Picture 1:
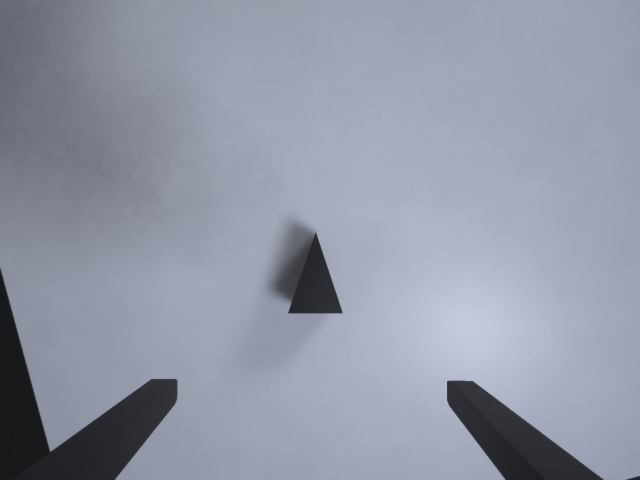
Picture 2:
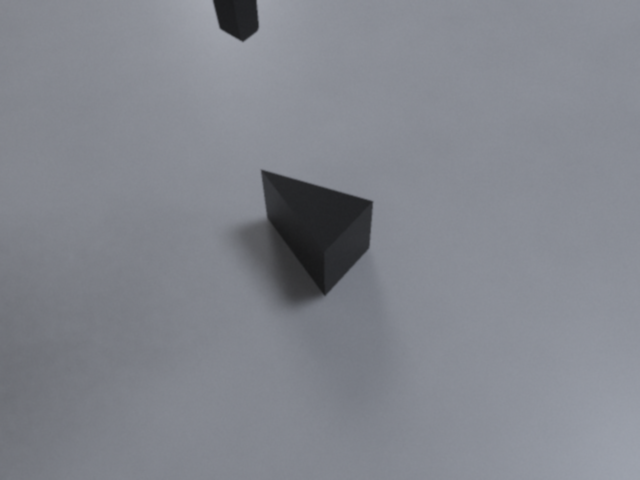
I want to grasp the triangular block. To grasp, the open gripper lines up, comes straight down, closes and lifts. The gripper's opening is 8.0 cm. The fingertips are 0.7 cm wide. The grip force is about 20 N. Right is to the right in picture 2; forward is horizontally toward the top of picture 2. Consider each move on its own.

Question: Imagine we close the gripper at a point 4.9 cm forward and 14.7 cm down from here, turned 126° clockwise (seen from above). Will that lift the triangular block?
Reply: No.

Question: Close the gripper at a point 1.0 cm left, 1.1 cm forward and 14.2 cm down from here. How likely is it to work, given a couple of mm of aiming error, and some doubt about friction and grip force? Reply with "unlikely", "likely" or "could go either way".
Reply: likely

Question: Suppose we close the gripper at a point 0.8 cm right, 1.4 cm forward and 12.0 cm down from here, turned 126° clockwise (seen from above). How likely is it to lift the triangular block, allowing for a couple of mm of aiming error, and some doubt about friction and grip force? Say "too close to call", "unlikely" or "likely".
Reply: unlikely

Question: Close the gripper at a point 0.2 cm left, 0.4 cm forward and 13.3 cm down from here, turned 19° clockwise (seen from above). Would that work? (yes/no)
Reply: yes

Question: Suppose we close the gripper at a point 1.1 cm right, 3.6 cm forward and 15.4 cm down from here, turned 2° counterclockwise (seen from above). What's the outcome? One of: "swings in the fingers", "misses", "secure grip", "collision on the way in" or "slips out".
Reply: collision on the way in

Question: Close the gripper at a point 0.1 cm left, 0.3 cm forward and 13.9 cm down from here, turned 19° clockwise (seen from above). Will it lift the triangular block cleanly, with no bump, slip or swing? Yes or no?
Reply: Yes

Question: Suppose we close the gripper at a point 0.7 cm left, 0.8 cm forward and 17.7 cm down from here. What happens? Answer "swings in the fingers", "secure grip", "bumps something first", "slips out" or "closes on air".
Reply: bumps something first
